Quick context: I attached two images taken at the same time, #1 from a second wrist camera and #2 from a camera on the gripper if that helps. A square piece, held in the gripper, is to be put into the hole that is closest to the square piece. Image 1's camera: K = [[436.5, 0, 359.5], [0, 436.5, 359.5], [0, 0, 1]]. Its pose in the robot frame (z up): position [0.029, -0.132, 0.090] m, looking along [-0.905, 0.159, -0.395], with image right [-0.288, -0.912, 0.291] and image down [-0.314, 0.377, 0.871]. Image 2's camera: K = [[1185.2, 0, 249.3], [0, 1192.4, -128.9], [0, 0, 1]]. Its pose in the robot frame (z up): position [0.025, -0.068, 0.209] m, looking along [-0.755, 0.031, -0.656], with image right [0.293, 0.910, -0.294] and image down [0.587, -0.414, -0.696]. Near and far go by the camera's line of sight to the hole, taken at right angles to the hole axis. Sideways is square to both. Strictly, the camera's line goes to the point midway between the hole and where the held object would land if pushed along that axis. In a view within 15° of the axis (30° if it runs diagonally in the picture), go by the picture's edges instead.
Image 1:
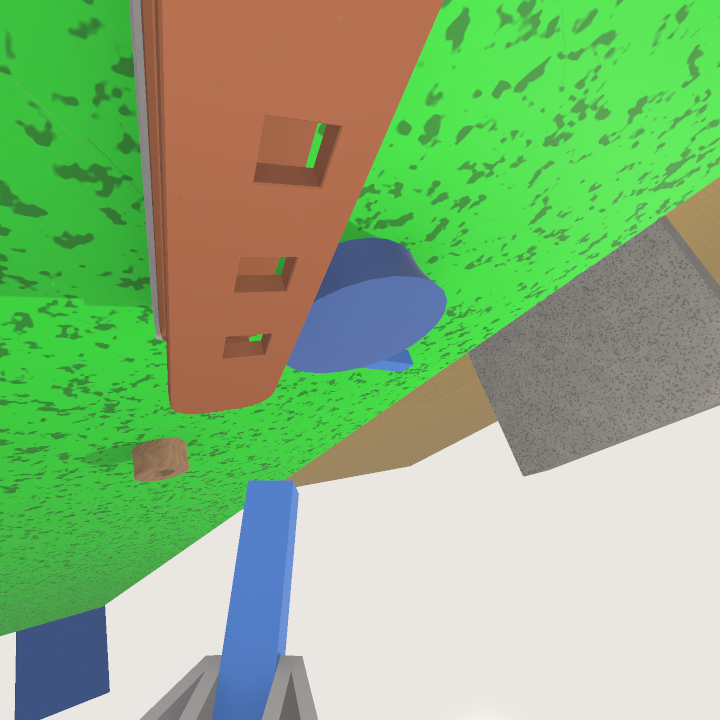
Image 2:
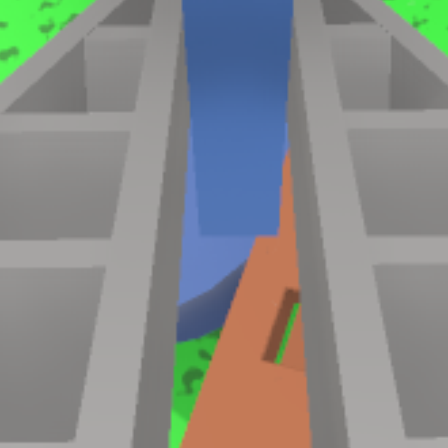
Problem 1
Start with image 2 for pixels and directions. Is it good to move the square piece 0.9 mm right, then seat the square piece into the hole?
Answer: Not yet. That move goes the wrong way. Tilt the square piece's back end 11.1 degrees left and 16.1 degrees away from the camera, pivoting on its tip. Twist it 19.8 degrees clockwise, as seen from its back end. Move the square piece 0.9 mm left. Then push it straight in.
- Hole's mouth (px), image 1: (246, 347)
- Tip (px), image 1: (274, 487)
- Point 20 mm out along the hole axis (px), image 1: (260, 412)
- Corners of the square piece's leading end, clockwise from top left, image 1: (248, 480), (293, 480), (298, 494), (257, 493)
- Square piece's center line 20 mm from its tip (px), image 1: (264, 577)
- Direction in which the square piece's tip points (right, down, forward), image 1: [0.01, -0.83, 0.55]
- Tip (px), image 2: (238, 198)
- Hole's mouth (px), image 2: (308, 330)
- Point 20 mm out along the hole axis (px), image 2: (274, 271)
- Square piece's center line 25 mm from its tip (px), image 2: (238, 117)
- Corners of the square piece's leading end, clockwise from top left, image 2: (200, 162), (276, 161), (278, 236), (199, 236)
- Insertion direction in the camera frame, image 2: [0.29, 0.70, 0.66]
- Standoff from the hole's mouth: 39.9 mm
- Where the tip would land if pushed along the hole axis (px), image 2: (313, 326)
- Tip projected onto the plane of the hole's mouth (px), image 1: (244, 348)
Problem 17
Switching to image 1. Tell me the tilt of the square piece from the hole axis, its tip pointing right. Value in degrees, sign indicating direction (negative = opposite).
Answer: 18.2
